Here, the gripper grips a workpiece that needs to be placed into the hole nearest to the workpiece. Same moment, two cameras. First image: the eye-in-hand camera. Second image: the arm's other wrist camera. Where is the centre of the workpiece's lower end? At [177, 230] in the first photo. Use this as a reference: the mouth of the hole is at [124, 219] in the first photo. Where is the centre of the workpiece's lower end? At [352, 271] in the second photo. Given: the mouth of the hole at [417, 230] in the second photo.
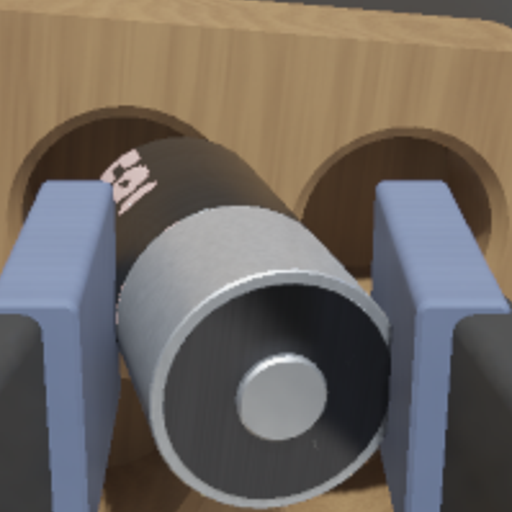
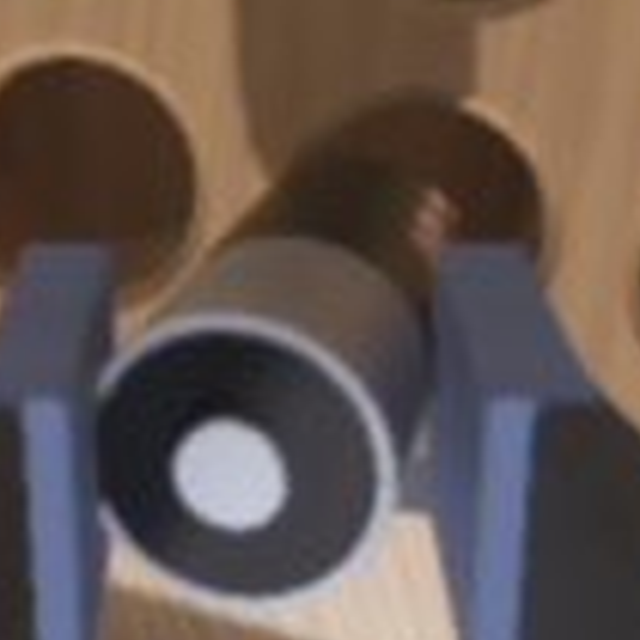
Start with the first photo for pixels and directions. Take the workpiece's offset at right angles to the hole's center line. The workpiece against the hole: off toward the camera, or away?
toward the camera
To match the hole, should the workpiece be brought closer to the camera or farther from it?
Farther
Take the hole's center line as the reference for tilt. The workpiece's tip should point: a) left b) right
b
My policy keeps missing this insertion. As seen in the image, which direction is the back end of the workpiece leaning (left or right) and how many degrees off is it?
Right, 7 degrees
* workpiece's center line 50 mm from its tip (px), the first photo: [280, 394]
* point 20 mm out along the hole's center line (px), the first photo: [130, 271]
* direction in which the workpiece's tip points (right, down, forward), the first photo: [-0.24, -0.35, 0.90]
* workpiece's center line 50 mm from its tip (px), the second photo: [233, 469]
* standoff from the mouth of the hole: 10.2 mm
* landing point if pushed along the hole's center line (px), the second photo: [358, 243]
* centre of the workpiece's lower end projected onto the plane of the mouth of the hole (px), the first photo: [171, 206]
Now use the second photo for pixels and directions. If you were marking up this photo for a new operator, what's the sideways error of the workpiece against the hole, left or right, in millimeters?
Left, 6.5 mm
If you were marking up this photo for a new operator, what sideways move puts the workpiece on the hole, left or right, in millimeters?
Right, 6.5 mm
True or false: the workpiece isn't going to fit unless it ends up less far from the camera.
True
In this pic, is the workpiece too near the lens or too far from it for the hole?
Too far
